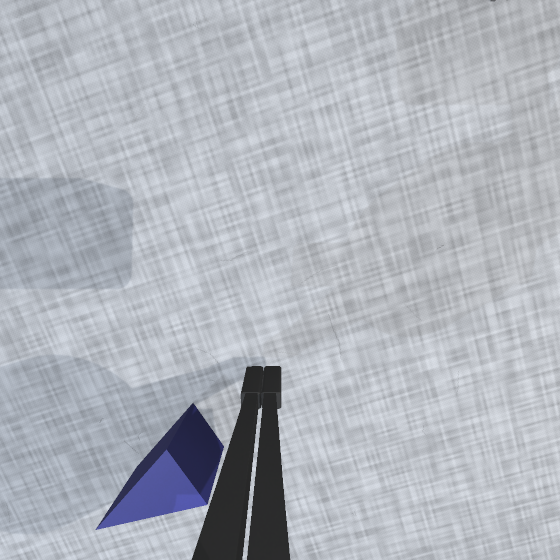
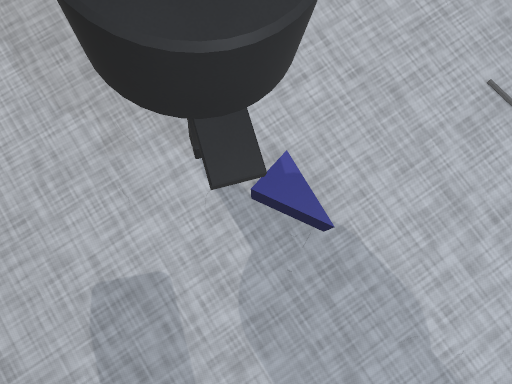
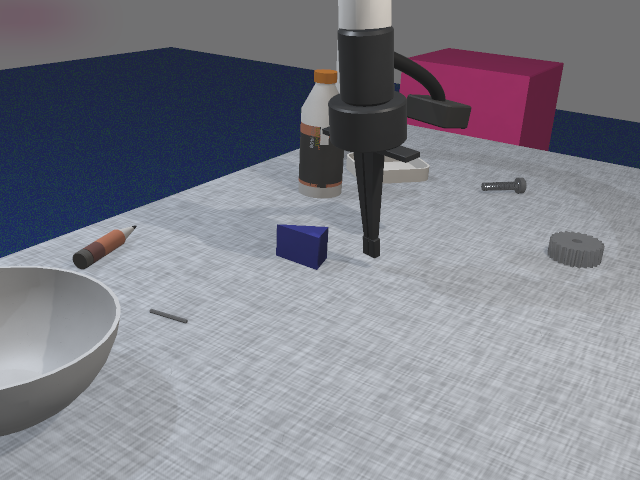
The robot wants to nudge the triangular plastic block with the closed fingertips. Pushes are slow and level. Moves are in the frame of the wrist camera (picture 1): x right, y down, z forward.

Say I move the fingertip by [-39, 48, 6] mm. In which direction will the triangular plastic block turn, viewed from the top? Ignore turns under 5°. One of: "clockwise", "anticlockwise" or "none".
clockwise
